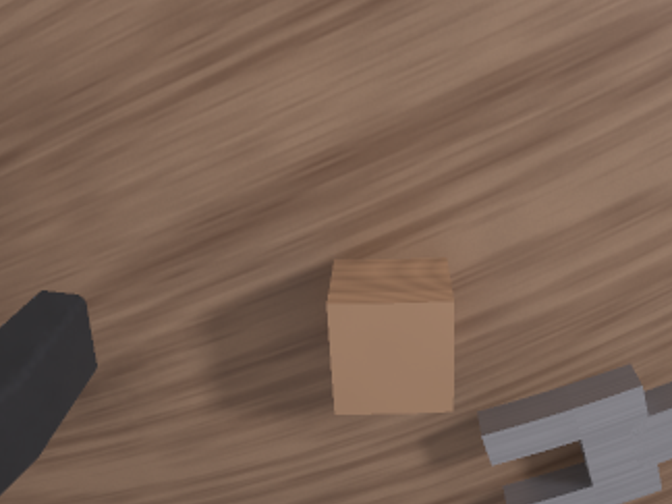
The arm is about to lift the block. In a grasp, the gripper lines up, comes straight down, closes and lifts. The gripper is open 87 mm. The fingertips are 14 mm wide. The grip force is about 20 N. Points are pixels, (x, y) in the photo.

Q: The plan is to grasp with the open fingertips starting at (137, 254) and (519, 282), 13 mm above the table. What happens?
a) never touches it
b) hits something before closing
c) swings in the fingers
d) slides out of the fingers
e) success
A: d
